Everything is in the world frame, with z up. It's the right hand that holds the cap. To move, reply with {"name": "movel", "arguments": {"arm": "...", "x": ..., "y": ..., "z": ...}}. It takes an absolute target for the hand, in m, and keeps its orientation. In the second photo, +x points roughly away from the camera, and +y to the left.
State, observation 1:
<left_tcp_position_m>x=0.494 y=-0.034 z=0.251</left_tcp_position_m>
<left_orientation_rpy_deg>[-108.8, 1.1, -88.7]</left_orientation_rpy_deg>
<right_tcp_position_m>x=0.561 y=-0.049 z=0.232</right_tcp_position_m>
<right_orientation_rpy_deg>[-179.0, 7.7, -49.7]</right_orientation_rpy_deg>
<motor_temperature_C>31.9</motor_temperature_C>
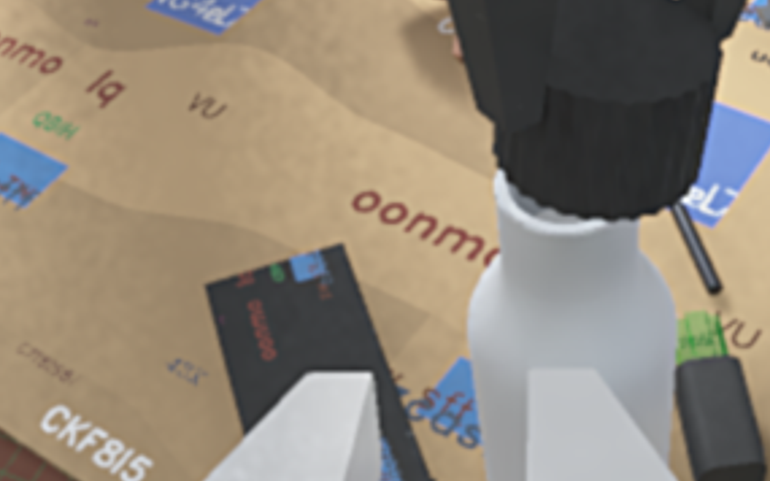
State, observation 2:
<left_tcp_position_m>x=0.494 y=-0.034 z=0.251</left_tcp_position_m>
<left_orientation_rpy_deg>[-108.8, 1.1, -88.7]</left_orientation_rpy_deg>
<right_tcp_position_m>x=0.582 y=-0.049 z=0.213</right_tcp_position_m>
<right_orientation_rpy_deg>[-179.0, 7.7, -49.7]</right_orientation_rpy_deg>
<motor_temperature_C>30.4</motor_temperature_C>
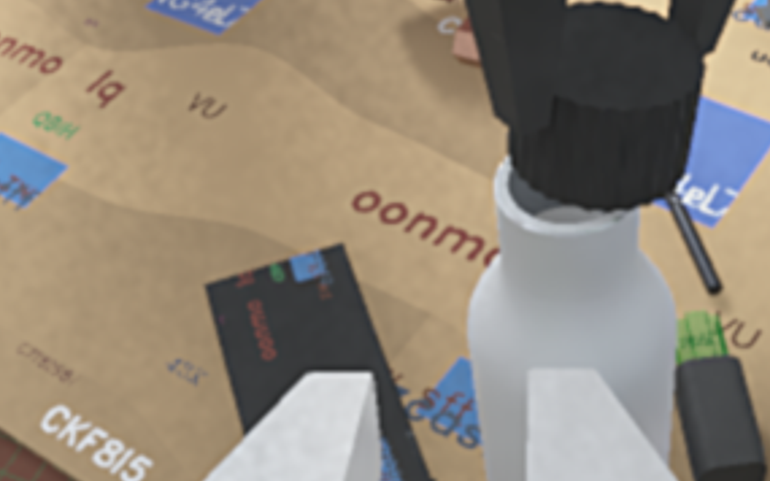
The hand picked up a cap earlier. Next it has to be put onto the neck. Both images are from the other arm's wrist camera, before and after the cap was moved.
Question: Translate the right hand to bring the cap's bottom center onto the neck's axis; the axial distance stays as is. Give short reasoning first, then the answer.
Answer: Now at x=0.582 y=-0.049 z=0.213
Move by x=-0.001 y=0.005 z=0.000
x: 0.582 - 0.001 = 0.581
y: -0.049 + 0.005 = -0.044
z: 0.213 + 0.000 = 0.213
So: {"name": "movel", "arguments": {"arm": "right", "x": 0.581, "y": -0.044, "z": 0.213}}

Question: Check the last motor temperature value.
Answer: 30.4 C
